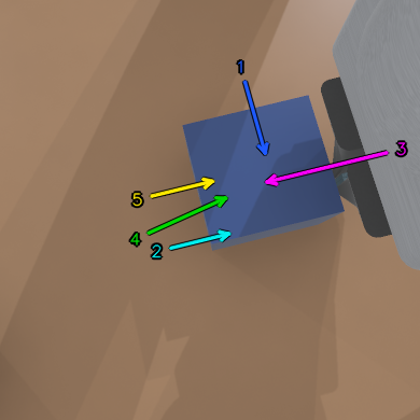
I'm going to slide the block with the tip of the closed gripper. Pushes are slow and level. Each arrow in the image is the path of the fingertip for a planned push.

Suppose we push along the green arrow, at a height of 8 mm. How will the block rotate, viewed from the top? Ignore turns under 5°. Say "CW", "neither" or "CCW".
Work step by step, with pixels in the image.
The push goes from [148, 232] to [225, 198].
In the image, it goes mostly right.
The center of mass is at [256, 179]. Projected to the push's height, it's at [253, 185].
The push's line passes through the center of mass.
Pushing right, through the center of mass, slides it with almost no turn.
Answer: neither
